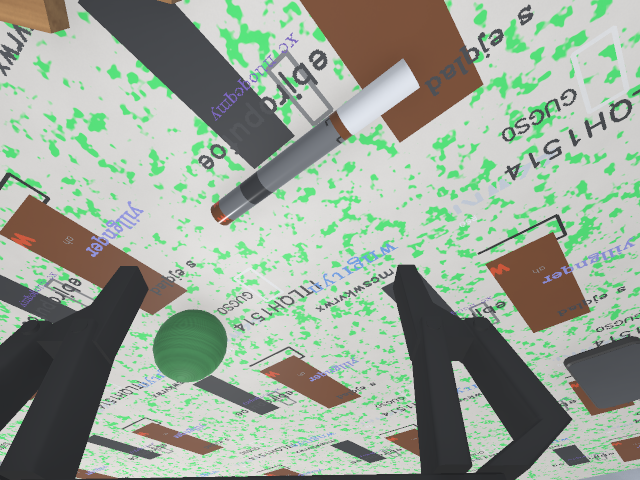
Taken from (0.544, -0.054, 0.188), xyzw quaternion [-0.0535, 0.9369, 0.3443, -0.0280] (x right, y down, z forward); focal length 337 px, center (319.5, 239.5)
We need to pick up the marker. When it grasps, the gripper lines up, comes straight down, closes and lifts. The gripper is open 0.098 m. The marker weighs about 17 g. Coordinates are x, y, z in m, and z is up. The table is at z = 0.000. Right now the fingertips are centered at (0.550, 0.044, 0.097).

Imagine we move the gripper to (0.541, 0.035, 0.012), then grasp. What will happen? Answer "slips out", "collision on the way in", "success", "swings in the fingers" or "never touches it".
slips out

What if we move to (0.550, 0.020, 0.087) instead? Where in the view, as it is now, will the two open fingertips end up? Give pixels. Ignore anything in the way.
(140, 214) and (406, 213)

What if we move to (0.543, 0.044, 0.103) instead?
(157, 290) and (415, 289)

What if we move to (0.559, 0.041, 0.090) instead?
(126, 258) and (372, 257)

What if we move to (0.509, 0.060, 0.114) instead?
(246, 346) and (493, 344)

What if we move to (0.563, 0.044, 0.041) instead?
(159, 195) and (350, 195)
